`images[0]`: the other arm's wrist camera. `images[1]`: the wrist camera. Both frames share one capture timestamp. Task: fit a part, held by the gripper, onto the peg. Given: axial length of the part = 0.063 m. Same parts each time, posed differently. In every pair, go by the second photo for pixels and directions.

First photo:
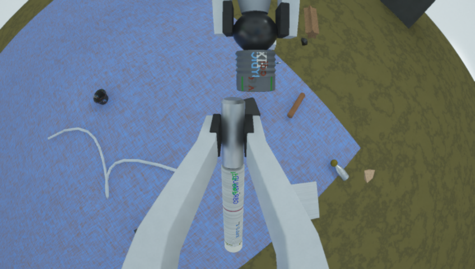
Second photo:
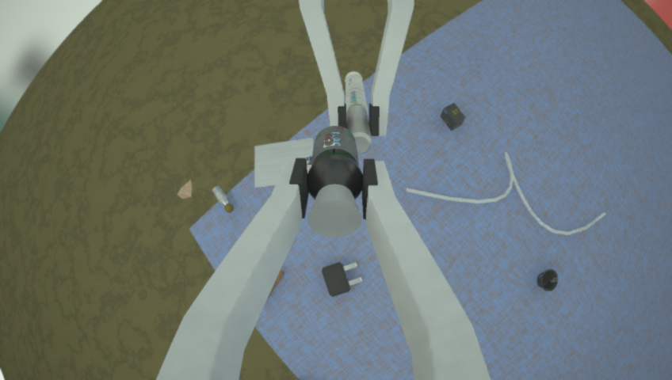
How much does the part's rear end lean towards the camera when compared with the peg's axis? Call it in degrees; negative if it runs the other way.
-2

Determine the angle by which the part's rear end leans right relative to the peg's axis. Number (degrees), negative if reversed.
2

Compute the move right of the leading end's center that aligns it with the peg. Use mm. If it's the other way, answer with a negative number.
14.9

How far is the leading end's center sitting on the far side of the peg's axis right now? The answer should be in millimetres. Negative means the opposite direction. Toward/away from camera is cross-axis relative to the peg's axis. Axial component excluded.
-5.1

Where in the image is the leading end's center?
(335, 143)

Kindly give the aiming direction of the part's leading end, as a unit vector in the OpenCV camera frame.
[0.00, -0.64, 0.77]

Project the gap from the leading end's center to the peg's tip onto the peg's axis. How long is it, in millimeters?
7.3 mm

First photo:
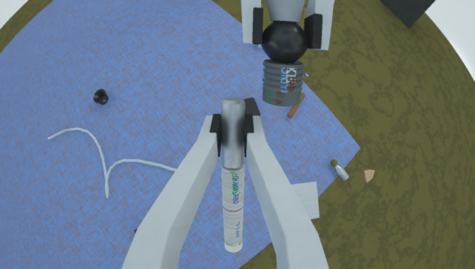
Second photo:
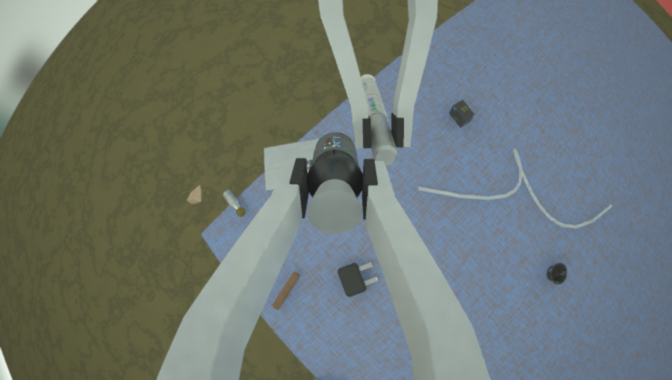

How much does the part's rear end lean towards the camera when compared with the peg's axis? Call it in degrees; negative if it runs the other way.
7

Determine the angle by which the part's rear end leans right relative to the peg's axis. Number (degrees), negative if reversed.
2

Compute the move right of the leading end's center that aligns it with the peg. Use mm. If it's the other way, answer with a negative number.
30.5

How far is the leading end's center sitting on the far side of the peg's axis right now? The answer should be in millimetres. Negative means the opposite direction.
-10.1

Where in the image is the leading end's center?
(335, 150)

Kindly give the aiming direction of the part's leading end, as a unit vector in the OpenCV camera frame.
[0.00, -0.53, 0.85]

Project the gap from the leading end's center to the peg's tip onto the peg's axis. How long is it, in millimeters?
1.7 mm

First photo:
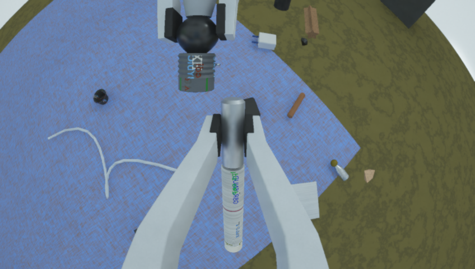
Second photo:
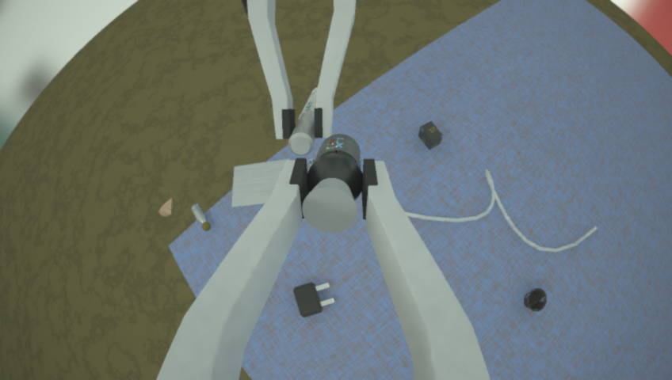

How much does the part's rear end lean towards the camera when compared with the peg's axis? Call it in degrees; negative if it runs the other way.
0

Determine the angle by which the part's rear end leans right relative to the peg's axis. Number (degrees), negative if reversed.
-3

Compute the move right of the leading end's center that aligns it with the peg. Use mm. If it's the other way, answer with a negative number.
-25.1

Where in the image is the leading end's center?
(340, 152)

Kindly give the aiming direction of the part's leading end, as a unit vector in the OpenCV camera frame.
[0.08, -0.50, 0.86]

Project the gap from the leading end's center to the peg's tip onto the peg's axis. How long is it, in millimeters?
6.5 mm

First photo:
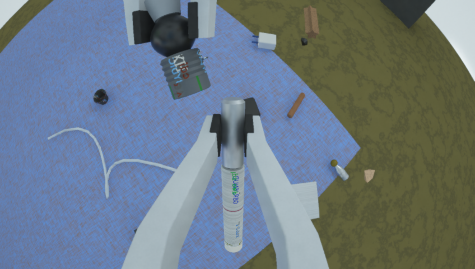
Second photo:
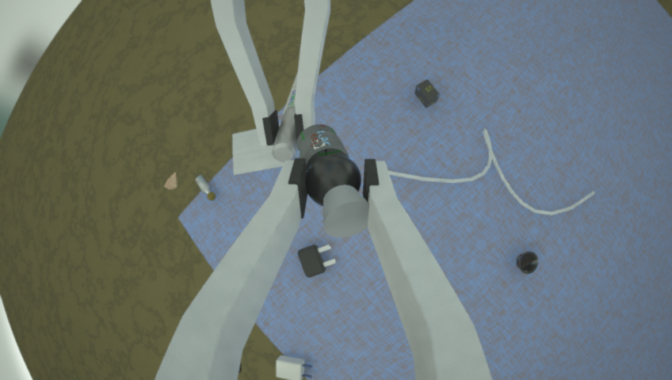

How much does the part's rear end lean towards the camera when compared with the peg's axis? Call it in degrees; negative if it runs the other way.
5

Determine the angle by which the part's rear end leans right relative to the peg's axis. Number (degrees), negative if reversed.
16

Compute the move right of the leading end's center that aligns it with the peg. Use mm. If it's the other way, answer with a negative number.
-19.0

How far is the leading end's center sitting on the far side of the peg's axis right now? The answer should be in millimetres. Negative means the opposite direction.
-20.4

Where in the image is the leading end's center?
(317, 141)

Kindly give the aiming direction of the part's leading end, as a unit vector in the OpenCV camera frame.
[-0.27, -0.66, 0.70]

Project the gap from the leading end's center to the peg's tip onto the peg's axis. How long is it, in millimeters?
6.8 mm

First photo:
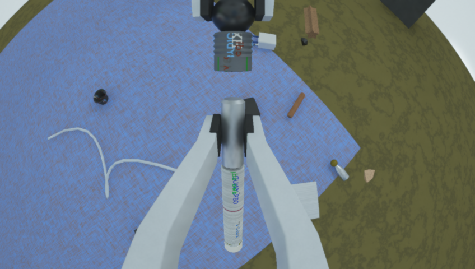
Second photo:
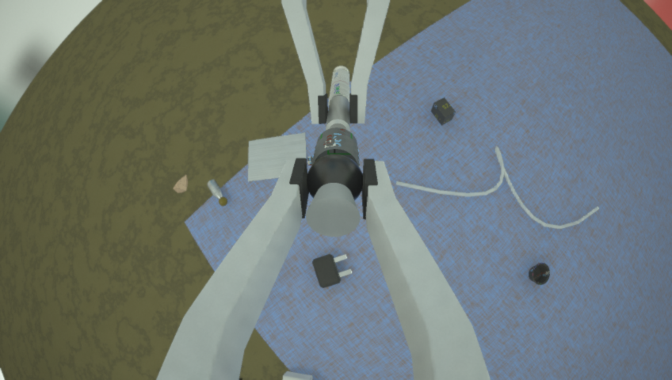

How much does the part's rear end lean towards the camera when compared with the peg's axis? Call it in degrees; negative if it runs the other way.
0

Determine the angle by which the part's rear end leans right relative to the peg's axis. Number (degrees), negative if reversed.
0

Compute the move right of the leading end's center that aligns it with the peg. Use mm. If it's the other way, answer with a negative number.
0.0

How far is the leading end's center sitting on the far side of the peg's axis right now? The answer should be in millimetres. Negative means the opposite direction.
0.0

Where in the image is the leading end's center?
(337, 145)

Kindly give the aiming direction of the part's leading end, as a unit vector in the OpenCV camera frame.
[0.03, -0.61, 0.79]

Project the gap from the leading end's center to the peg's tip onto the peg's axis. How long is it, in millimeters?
19.1 mm
